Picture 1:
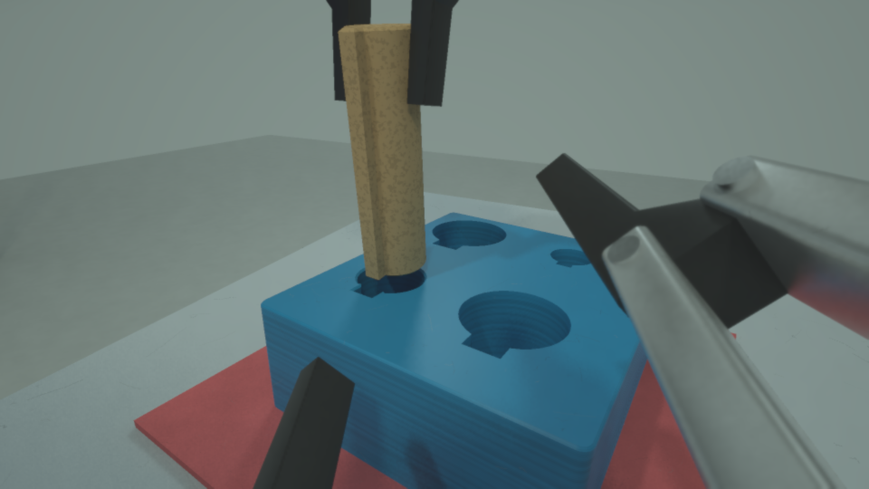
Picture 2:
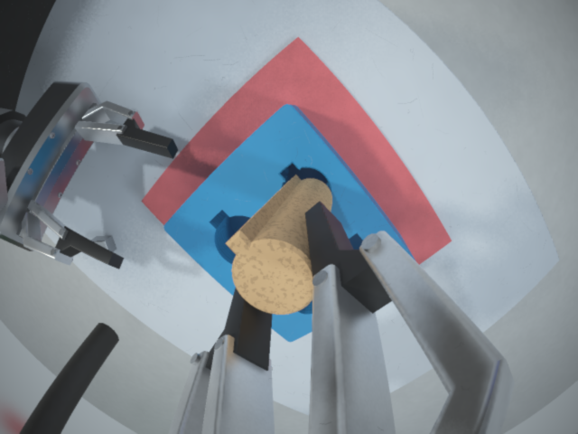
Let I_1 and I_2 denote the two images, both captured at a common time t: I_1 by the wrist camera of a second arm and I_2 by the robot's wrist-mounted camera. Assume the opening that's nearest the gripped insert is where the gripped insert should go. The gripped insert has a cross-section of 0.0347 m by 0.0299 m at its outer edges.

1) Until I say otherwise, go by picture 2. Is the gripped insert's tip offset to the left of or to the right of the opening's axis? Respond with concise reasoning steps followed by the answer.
Tip at (311, 199), opening at (306, 191)
Gap along the axis ≈ 6.4 mm
Pushed straight in, it lands at (311, 196)
Its miss has a component of 5.3 px right
Scale that way ≈ 1.4 px/mm
Offset = 5.3 / 1.4 = 3.8 mm
Final answer: right
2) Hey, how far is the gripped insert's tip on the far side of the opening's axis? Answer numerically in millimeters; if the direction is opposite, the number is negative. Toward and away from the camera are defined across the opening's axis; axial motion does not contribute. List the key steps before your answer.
Picture 2: tip at (311, 199), opening at (306, 191)
Picture 1: tip at (397, 261), opening at (391, 276)
Let g be the gap along the axis, d the offset away from picture 2's camera, and s the offset to the right in picture 2
s ≈ 3.8 mm
In picture 2 it looks 5.1 mm out along the axis: 0.3 g + 0.95 d - 0.03 s = 5.1
In picture 1 it looks 7.6 mm out along the axis: 0.9 g + 0.05 d + 0.43 s = 7.6
Solving: g = 6.4 mm, d = 3.5 mm
Final answer: +3.5
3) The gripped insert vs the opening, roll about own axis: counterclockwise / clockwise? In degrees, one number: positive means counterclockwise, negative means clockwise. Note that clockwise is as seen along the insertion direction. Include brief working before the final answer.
Across its tip, its midline runs from (295, 181) to (326, 216)
Matched to the opening, that would run from (296, 181) to (325, 216)
So it's rolled about 2° counterclockwise
Final answer: +2
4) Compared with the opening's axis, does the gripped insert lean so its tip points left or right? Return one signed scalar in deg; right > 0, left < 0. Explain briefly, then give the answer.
Tip at (311, 199)
50 mm back along its center line: (299, 223)
If it were straight, that would be at (309, 230)
The difference has a component of 10.0 px left
At about 1.9 px/mm, that's 10.0 / 1.9 = 5.3 mm
Its tail end leans asin(5.3 / 50) = 6° that way, so its tip points right
Final answer: +6
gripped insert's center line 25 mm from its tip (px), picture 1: (393, 216)
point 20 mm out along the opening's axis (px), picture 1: (390, 239)
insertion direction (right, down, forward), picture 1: [-0.02, 0.93, 0.37]
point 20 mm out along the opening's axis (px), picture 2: (305, 200)
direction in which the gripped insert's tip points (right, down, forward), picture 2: [0.19, -0.31, 0.93]
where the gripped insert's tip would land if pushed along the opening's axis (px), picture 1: (397, 272)
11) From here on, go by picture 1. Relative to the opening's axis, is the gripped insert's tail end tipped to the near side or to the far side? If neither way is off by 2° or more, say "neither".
near side
